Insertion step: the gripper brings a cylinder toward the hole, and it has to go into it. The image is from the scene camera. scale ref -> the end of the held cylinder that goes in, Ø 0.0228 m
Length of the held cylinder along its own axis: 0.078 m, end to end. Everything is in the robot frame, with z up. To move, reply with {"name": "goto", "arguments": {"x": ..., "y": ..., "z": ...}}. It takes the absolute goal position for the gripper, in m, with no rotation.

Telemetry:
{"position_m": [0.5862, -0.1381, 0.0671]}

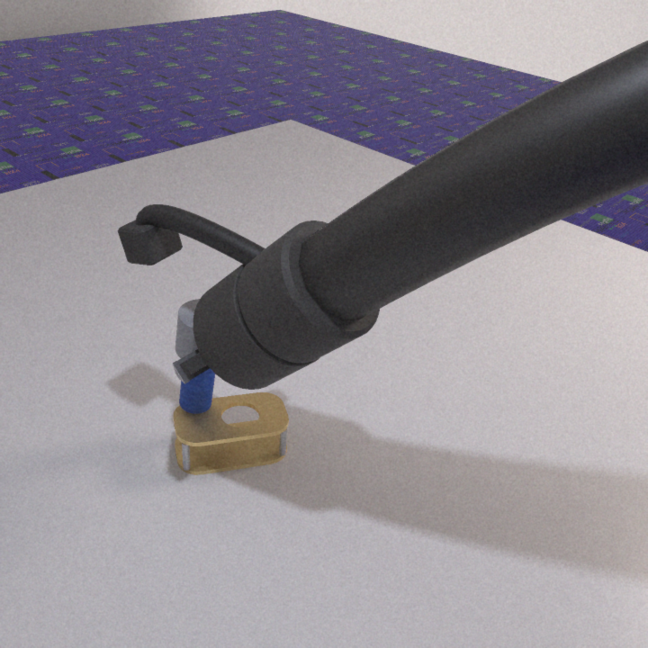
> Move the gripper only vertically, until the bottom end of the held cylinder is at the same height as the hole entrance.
{"name": "goto", "arguments": {"x": 0.5862, "y": -0.1381, "z": 0.0651}}
